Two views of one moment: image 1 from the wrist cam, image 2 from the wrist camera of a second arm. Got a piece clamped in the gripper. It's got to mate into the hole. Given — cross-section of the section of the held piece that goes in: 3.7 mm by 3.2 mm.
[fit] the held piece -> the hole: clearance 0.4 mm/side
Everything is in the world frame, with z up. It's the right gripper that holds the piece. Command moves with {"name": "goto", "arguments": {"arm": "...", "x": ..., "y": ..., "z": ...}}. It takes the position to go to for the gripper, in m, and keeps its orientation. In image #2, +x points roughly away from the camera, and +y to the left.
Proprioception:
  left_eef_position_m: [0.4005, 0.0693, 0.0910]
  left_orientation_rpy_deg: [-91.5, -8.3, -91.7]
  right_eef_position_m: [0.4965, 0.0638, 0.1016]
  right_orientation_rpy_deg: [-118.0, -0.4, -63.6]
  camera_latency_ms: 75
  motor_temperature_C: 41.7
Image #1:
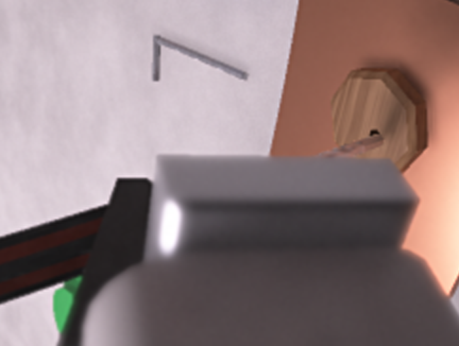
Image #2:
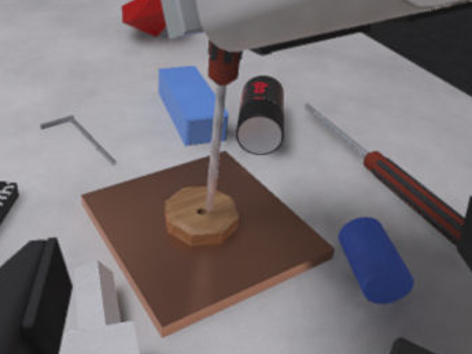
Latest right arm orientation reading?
[-118.0, -0.4, -63.6]
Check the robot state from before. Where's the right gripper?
[0.4965, 0.0638, 0.1016]
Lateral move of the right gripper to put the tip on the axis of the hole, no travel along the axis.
{"name": "goto", "arguments": {"arm": "right", "x": 0.4989, "y": 0.0667, "z": 0.1016}}
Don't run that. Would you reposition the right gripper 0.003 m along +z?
{"name": "goto", "arguments": {"arm": "right", "x": 0.4965, "y": 0.0638, "z": 0.1046}}
